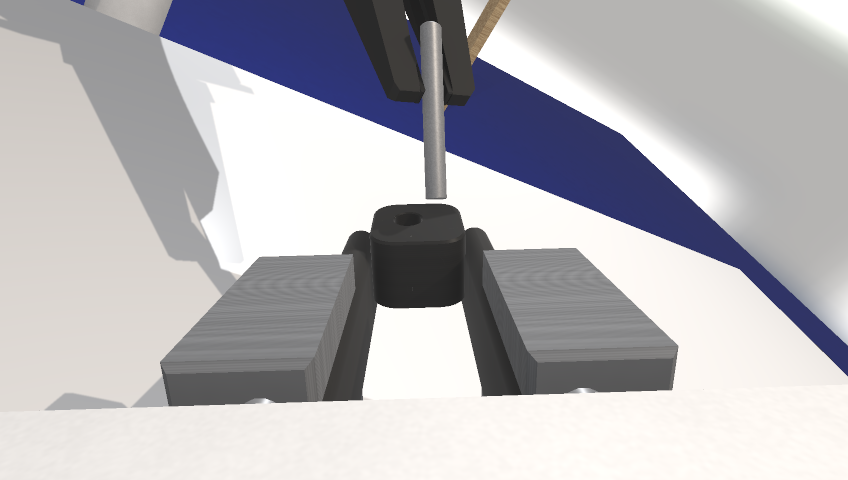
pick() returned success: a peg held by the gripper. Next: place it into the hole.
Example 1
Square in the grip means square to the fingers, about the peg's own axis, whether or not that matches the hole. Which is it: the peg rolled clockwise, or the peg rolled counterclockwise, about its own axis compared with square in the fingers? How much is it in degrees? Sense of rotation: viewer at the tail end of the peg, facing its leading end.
31° clockwise

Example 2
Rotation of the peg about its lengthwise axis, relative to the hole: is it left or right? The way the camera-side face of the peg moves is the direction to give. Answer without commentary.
Left

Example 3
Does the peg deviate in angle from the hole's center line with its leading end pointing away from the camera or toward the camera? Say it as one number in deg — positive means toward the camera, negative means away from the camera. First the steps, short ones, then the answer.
If it were straight, the peg would be seen about 72° from end-on
It's seen about 92° from end-on
Its tail end leans 92 - 72 = 20° away from the camera, so its leading end points toward the camera
=> 20

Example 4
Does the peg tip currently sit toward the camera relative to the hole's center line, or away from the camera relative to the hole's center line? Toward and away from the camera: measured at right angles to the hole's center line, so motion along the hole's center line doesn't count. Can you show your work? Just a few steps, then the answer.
Leading end at (436, 199), hole at (408, 218)
Gap along the axis ≈ 1.4 mm
Pushed straight in, it lands at (436, 204)
Its miss has a component of 13.8 px away from the camera
Scale that way ≈ 1.26 px/mm
Offset = 13.8 / 1.26 = 11.0 mm
=> Away

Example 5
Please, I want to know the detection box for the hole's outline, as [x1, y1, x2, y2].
[394, 212, 421, 225]

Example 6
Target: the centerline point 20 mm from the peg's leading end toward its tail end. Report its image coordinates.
(433, 124)

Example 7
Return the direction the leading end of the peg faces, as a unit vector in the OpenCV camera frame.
[0.03, 1.00, 0.05]

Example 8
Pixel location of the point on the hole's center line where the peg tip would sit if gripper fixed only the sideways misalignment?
(407, 213)
